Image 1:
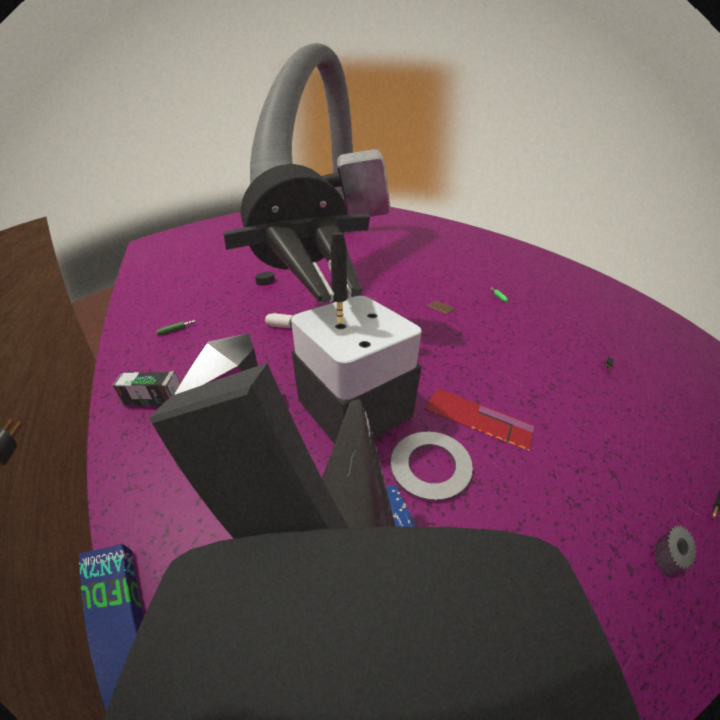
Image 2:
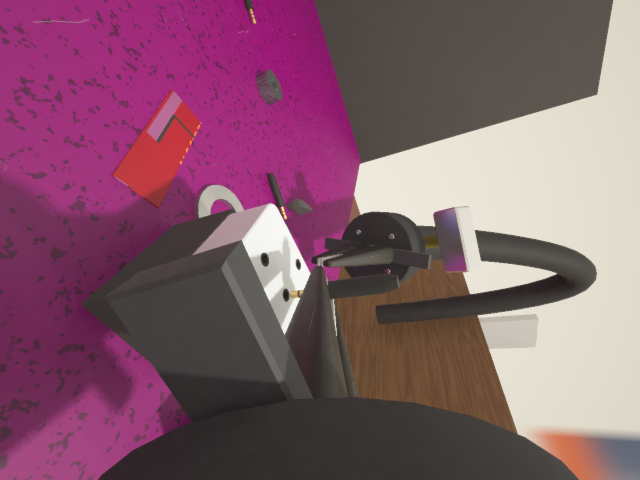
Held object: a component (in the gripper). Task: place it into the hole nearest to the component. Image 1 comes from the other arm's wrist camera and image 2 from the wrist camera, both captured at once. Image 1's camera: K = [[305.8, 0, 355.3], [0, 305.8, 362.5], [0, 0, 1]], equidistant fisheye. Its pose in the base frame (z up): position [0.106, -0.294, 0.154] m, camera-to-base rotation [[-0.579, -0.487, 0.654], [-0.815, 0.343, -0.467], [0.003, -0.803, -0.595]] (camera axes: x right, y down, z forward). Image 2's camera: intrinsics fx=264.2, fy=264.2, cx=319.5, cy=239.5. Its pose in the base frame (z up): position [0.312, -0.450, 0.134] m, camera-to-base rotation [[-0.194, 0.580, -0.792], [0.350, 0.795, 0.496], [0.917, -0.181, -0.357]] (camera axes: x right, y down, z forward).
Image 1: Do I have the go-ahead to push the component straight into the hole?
Yes. It's lined up and straight, so guide it straight in.
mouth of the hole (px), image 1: [340, 326]
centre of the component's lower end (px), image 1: [340, 322]
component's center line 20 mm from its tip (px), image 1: [339, 288]
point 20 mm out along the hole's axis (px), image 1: [339, 293]
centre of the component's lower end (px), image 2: [291, 294]
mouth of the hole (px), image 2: [286, 295]
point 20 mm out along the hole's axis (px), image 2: [324, 290]
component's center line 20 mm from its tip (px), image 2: [330, 290]
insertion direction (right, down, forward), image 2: [-0.92, 0.18, 0.36]
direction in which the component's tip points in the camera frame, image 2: [-0.92, 0.18, 0.36]
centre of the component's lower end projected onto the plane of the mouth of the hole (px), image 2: [286, 295]
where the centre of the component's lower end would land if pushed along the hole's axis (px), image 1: [340, 326]
